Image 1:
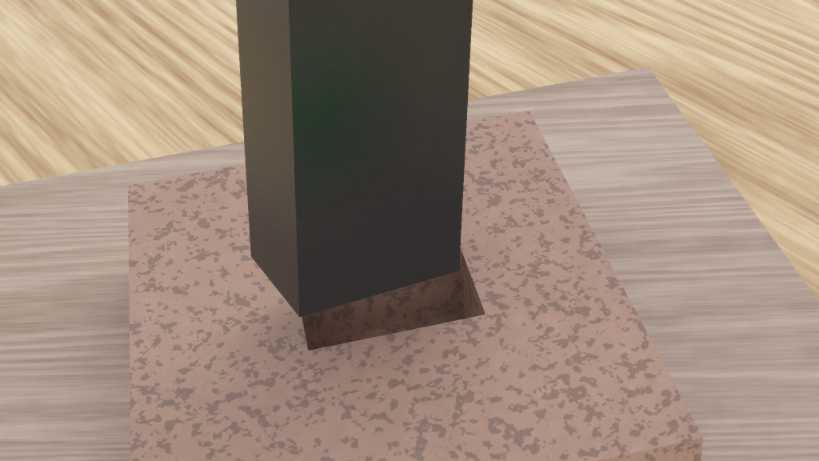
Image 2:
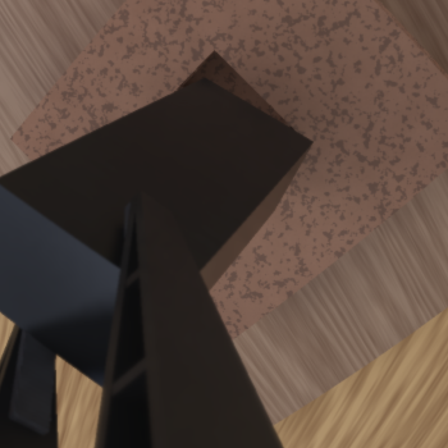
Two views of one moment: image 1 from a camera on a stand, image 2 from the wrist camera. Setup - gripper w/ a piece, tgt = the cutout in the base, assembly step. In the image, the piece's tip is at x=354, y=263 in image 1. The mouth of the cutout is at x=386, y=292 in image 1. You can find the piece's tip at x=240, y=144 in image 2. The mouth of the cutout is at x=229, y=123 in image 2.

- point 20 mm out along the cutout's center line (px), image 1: x=376, y=222
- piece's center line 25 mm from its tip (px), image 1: x=353, y=161
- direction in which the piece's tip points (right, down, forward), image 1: [-0.02, 0.85, 0.52]
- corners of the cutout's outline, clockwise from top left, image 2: x=214, y=49, x=303, y=138, x=243, y=193, x=157, y=108
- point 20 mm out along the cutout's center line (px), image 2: x=216, y=142
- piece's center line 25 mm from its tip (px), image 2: x=209, y=169
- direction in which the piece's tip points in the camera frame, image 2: [0.41, -0.28, 0.87]
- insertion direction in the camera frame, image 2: [0.26, -0.32, 0.91]
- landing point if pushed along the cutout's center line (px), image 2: x=246, y=134
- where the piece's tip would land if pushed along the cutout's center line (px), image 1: x=360, y=301
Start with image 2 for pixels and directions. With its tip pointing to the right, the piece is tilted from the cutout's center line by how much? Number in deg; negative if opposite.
+9
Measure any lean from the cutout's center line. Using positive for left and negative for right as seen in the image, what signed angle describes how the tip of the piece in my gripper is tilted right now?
-9°
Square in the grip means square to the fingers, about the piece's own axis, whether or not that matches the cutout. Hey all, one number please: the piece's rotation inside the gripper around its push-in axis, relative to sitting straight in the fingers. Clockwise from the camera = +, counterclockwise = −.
-16°
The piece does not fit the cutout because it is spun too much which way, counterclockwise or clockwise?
counterclockwise
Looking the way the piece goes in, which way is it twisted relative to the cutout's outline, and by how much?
Counterclockwise, 18°
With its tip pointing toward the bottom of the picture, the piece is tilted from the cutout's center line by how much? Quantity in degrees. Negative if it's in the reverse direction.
+1
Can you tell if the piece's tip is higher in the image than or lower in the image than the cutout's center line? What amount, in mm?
3.2 mm lower
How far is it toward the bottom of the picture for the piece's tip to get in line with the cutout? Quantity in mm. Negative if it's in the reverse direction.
-3.2
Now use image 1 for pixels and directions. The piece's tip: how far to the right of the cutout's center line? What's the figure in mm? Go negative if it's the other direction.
-6.0
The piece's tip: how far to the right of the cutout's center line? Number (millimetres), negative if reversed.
-6.0
